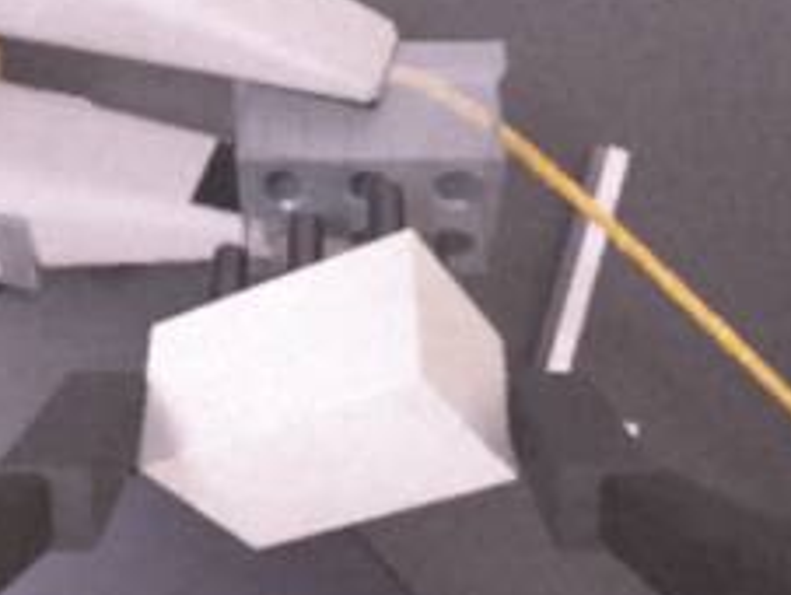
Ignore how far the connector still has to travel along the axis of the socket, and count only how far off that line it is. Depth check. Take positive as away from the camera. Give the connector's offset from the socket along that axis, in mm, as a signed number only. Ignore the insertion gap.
-3.1

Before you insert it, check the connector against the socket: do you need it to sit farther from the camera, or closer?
Farther

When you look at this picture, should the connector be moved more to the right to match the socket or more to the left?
right

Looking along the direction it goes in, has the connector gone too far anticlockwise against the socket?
Yes

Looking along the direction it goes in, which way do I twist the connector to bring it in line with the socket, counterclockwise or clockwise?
Twist it 31° clockwise.

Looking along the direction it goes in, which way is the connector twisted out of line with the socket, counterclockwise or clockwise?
It's twisted 31° counterclockwise out of line.

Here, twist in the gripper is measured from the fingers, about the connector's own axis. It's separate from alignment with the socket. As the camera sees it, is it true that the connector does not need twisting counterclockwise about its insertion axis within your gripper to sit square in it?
Yes

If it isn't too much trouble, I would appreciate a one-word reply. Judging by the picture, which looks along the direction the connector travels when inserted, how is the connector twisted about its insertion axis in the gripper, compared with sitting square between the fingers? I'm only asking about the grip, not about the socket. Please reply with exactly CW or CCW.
CCW
